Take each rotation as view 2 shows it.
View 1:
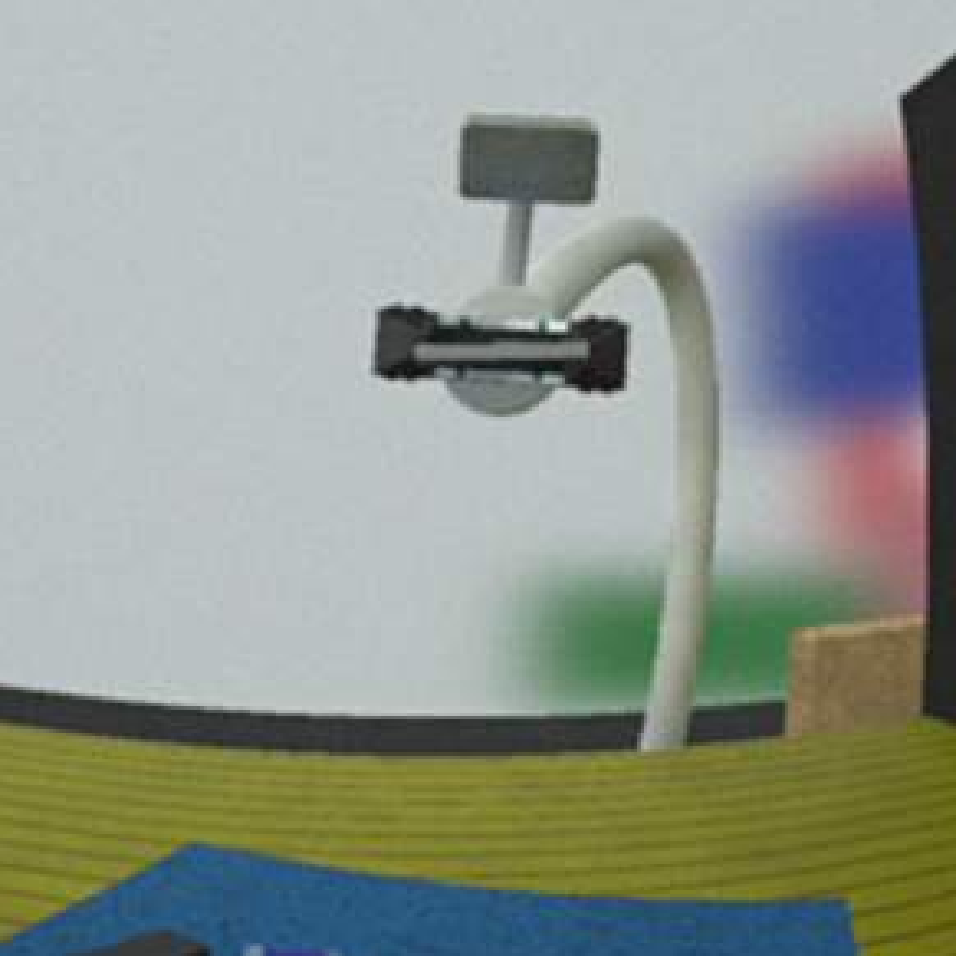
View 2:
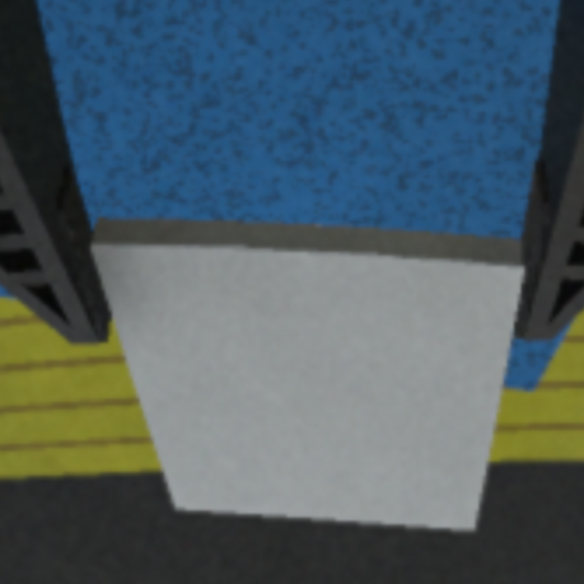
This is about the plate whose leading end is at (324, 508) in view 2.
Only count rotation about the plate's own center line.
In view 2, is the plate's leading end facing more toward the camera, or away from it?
away

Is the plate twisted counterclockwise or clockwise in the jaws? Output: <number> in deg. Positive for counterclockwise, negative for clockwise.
-5

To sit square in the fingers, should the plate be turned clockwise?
no
